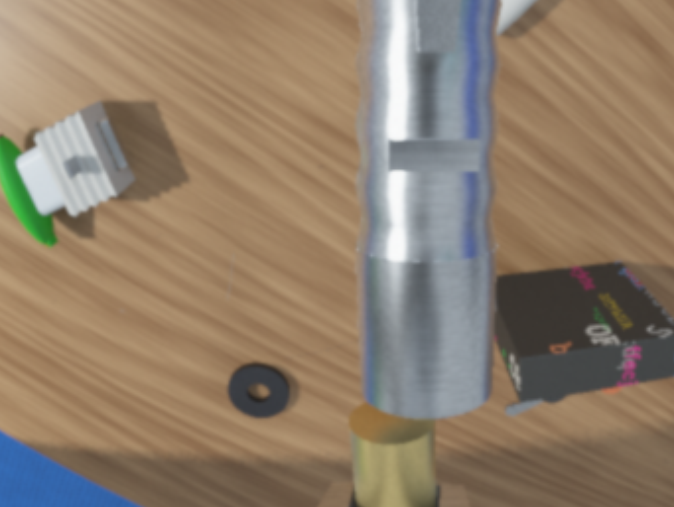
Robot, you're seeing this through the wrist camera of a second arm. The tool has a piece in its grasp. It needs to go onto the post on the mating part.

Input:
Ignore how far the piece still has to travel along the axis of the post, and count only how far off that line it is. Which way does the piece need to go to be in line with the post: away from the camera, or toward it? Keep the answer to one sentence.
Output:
It needs to go away from the camera.

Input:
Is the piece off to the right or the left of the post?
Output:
It's off to the right.

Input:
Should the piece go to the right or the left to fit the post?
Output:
It should go to the left.

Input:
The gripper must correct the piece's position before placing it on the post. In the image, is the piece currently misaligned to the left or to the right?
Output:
To the right

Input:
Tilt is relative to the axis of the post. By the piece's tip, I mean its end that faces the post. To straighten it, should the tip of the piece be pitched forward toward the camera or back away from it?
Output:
The tip should be pitched back away from the camera.
